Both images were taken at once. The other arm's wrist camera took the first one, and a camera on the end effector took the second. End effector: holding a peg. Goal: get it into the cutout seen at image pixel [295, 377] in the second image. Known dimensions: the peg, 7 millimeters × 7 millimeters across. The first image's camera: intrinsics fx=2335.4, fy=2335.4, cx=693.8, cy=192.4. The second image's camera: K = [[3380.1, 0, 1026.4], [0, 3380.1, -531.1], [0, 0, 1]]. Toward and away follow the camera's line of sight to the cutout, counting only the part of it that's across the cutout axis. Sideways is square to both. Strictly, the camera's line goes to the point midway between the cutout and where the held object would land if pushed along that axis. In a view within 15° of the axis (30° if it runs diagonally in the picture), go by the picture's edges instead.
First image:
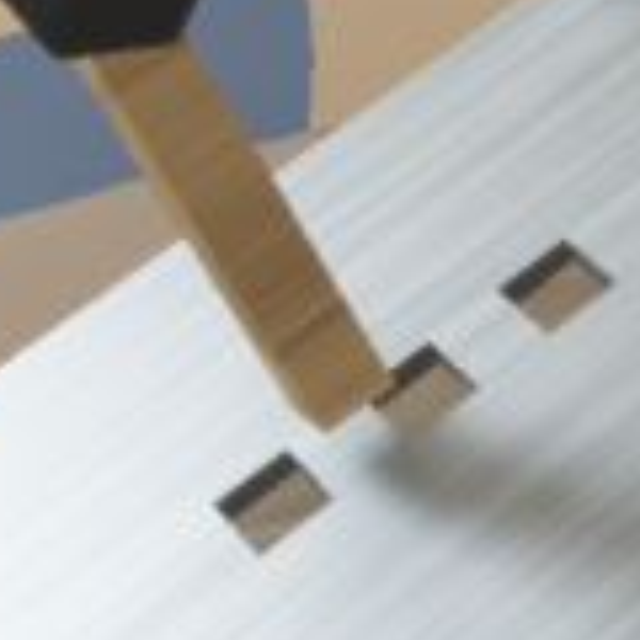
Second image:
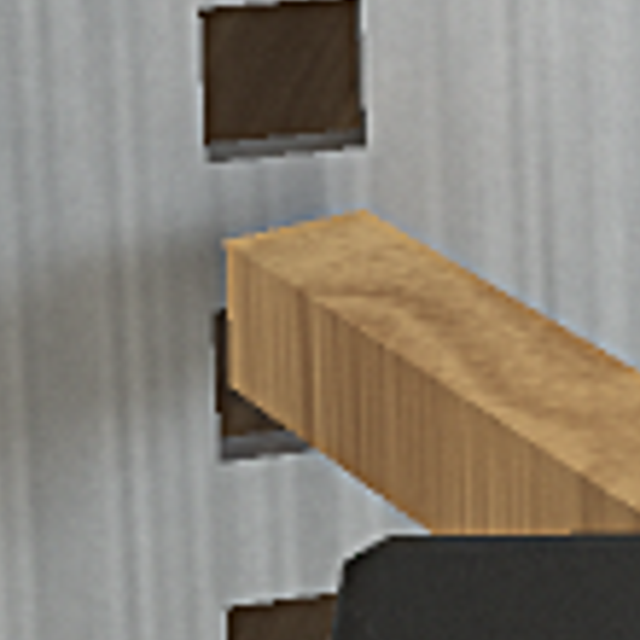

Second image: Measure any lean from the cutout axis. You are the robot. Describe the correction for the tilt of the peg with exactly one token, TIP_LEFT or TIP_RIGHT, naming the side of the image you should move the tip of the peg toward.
TIP_RIGHT
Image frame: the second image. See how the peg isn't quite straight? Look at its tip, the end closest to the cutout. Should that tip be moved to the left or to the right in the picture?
Right
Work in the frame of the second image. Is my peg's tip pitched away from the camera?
No.
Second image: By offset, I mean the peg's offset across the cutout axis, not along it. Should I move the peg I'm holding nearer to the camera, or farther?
I should move it farther.
